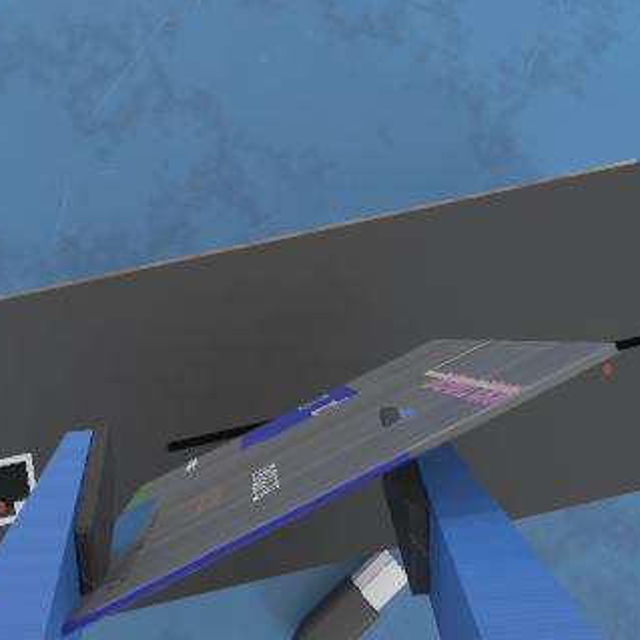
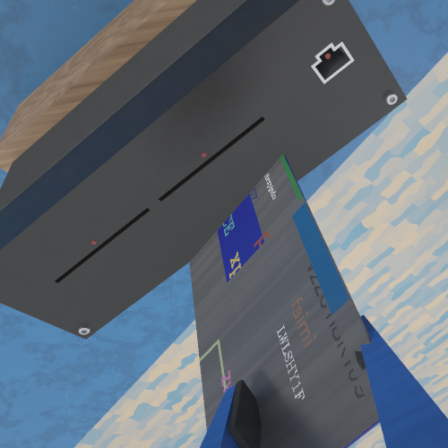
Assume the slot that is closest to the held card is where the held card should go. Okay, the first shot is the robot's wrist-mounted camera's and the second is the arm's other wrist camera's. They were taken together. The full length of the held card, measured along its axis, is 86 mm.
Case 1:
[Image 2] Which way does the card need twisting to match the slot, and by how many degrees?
Clockwise, 13°
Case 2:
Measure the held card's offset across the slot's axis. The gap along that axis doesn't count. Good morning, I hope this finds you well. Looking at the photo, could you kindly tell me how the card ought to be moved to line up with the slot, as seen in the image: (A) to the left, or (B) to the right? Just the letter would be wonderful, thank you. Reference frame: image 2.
A
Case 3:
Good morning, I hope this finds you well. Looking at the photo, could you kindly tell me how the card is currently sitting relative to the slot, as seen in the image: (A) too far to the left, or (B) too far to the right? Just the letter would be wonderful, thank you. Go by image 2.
B
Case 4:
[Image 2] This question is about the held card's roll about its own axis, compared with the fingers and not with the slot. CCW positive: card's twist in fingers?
+22°
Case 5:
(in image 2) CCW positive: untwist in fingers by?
-22°
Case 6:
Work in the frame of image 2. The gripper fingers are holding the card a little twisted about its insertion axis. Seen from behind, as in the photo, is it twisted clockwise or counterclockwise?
Counterclockwise
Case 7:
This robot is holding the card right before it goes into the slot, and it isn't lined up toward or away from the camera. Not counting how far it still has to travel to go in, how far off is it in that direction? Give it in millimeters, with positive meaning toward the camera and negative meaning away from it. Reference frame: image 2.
-1.4 mm
